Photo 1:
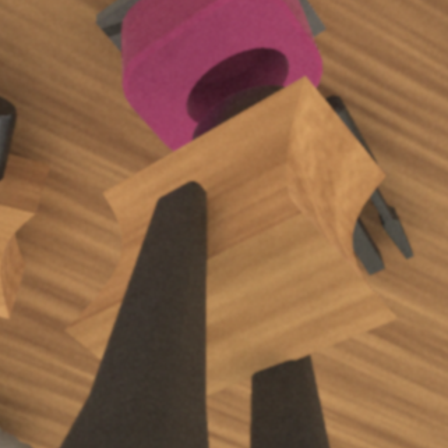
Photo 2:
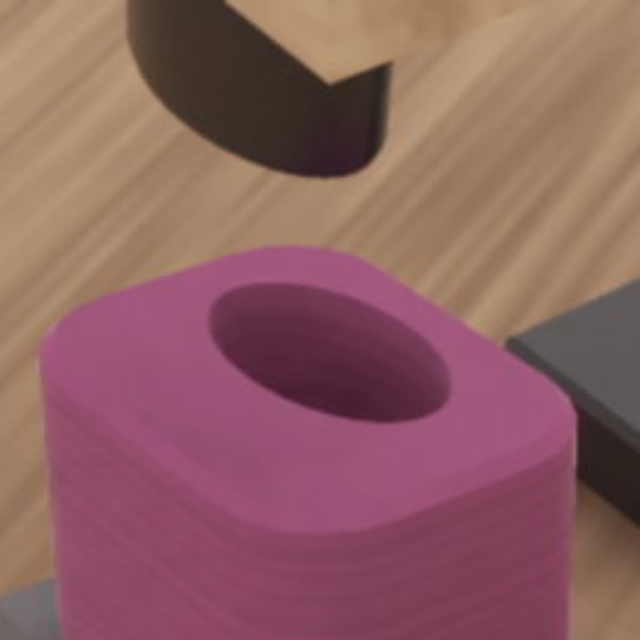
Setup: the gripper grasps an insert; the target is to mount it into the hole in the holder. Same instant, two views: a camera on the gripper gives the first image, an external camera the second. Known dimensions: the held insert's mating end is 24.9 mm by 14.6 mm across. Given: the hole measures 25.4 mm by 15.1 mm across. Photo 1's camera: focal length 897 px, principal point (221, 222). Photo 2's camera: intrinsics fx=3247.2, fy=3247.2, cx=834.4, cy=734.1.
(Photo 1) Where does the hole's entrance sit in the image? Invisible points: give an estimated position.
(237, 87)
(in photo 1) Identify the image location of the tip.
(246, 122)
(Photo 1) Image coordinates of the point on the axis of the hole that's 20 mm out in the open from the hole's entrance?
(247, 137)
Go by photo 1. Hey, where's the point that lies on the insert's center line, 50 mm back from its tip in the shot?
(227, 312)
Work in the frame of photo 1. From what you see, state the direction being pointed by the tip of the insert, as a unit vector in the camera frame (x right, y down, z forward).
[0.08, -0.67, 0.73]
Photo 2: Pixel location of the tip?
(255, 92)
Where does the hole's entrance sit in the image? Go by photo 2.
(328, 350)
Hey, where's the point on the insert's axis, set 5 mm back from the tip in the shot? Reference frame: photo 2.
(258, 35)
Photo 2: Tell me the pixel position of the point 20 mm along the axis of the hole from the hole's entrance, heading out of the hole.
(324, 118)
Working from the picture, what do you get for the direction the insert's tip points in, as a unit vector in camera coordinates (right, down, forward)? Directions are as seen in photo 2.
[-0.17, 0.69, 0.70]
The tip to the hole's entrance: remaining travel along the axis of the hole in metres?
0.0224 m
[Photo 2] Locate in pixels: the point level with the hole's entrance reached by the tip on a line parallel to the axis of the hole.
(264, 354)
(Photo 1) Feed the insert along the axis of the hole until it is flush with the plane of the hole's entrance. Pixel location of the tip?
(234, 67)
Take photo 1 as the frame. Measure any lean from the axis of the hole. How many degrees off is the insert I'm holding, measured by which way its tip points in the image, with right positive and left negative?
11°
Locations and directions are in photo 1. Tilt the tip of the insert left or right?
Left
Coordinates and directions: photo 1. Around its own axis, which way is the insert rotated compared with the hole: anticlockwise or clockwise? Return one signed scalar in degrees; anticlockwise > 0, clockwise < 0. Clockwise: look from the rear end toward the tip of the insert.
3
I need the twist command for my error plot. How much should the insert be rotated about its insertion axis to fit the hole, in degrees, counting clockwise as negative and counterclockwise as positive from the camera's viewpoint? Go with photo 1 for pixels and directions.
-3°
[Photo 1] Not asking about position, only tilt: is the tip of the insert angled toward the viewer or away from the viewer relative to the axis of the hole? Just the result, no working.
Toward
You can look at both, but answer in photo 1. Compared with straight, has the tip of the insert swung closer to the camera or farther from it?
closer
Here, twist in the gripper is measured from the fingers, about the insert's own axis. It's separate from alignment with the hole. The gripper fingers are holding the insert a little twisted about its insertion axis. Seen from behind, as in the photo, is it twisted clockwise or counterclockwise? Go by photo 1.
Counterclockwise
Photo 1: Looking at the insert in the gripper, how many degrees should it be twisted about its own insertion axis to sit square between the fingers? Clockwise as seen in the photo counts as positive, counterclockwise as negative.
3°
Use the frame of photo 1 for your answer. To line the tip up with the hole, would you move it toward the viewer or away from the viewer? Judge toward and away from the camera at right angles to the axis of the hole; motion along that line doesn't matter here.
Away
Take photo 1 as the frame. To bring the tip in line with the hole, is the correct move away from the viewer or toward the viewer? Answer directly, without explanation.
Away
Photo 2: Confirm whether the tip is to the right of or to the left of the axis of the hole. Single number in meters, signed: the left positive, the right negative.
0.0051
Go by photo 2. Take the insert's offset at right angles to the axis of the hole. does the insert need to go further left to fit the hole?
no
